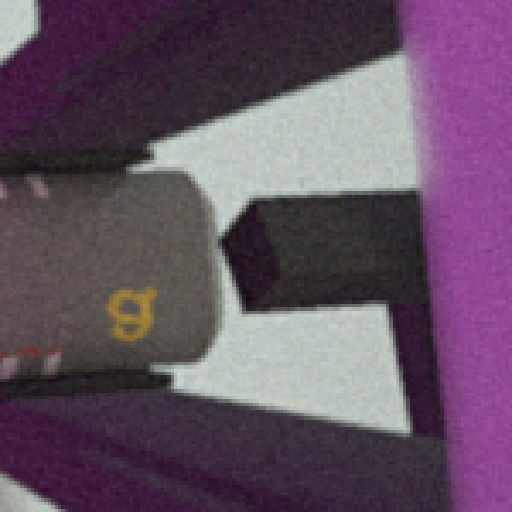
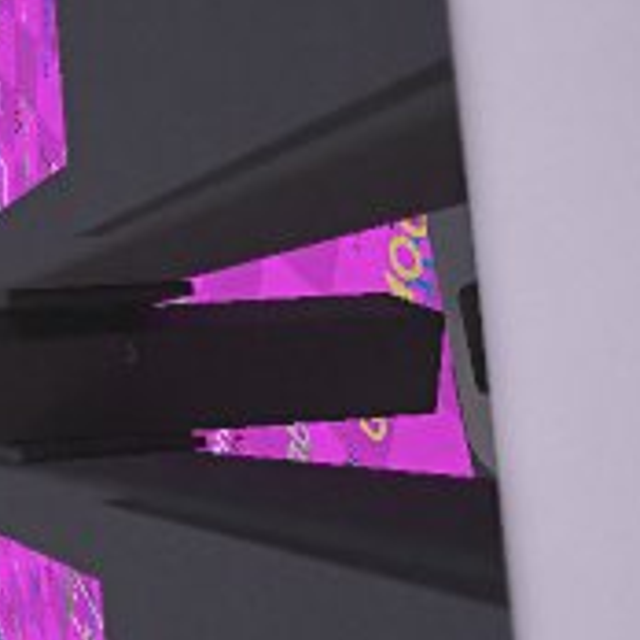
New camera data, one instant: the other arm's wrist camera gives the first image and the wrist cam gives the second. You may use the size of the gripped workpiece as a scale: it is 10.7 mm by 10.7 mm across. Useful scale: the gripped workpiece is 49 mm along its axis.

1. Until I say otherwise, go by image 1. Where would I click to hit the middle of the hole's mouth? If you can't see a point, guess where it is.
[164, 274]
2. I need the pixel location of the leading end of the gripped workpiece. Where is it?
[248, 256]
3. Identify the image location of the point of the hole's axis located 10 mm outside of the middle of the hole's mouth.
[243, 269]
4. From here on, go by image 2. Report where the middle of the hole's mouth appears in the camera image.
[503, 330]
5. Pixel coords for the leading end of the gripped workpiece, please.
[409, 351]
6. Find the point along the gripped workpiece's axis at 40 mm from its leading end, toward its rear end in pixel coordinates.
[39, 375]
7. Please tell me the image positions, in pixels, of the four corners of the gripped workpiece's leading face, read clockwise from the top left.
[383, 290], [446, 313], [436, 415], [375, 385]
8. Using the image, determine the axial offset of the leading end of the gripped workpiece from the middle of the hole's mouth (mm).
10.1 mm
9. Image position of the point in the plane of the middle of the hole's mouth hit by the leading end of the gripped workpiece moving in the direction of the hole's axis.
[496, 345]
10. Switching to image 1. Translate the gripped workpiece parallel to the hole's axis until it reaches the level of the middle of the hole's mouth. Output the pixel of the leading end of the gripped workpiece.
[168, 261]
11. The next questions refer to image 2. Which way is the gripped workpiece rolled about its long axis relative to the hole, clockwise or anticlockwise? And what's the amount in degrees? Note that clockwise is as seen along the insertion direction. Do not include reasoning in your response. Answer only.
Clockwise, 26°
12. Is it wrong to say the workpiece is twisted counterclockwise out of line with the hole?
Yes
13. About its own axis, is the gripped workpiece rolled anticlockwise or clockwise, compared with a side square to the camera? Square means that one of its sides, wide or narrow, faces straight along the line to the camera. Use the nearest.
Clockwise
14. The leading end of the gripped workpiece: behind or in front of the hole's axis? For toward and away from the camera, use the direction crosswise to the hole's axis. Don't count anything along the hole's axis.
Behind
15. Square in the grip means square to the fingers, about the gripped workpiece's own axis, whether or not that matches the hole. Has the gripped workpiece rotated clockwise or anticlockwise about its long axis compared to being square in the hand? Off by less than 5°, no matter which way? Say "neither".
Clockwise
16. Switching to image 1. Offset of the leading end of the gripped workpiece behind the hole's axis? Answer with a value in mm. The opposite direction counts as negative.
-1.4
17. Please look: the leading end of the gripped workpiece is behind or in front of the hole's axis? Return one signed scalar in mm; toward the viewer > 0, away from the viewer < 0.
1.4
